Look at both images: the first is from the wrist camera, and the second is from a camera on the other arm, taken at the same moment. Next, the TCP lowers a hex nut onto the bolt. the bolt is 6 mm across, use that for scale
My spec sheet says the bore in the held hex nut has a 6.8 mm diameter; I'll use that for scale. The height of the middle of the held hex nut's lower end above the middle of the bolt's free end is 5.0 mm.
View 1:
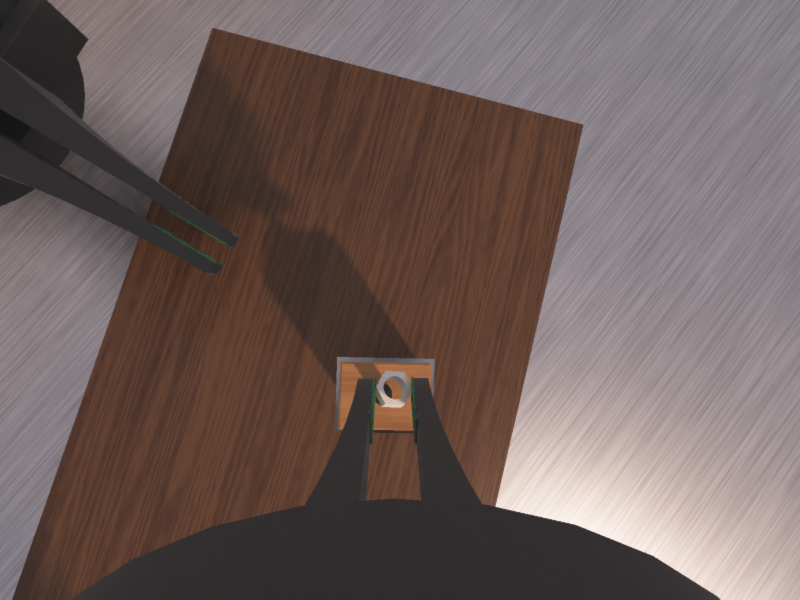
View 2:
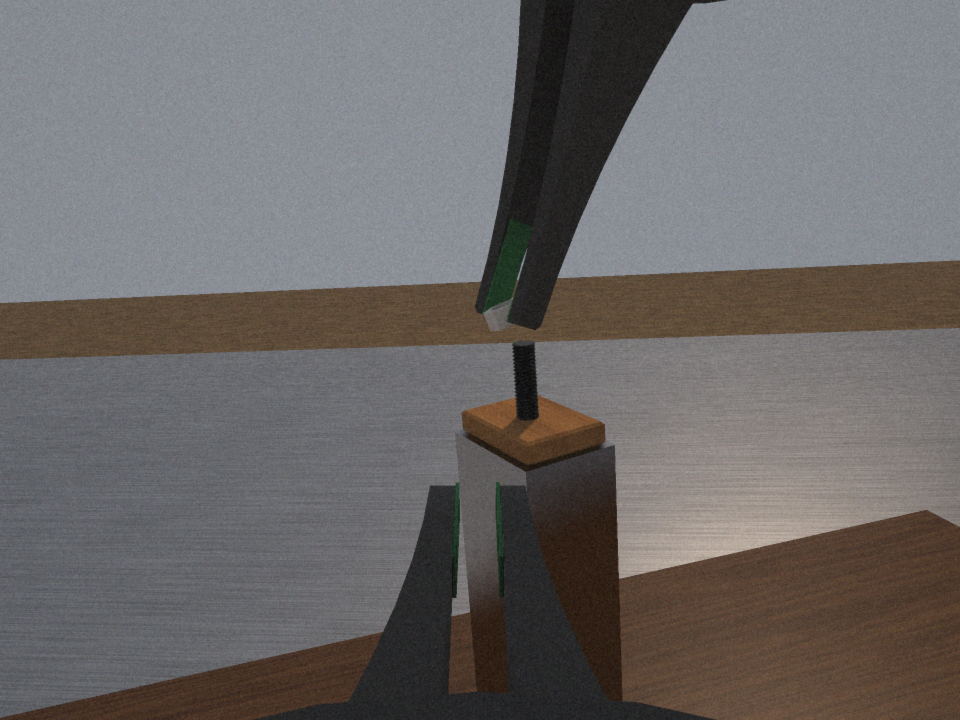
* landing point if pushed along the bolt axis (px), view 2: (512, 342)
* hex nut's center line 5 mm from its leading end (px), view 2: (503, 305)
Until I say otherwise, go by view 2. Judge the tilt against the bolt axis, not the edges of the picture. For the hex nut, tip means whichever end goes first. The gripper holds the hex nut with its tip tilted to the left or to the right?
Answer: The tip is tilted to the right.
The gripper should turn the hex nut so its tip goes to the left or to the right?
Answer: So the tip goes to the left.
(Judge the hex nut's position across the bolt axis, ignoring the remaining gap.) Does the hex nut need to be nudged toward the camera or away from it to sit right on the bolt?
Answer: Toward it
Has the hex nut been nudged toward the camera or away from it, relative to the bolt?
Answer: Away from it
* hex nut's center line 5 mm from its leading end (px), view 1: (394, 387)
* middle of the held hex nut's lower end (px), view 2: (511, 323)
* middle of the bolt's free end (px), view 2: (523, 343)
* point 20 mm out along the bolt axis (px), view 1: (381, 400)
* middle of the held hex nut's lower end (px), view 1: (391, 391)
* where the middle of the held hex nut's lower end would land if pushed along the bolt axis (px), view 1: (391, 390)
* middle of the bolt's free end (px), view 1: (382, 395)
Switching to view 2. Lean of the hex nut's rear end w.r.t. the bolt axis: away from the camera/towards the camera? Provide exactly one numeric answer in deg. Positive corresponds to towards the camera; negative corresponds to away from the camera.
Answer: -3
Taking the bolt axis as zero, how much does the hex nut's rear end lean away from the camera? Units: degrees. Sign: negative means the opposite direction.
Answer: 3
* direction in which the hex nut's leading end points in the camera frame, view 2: [0.39, 0.90, 0.19]
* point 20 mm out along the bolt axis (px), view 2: (518, 264)
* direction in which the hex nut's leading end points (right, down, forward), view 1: [-0.23, 0.37, 0.90]
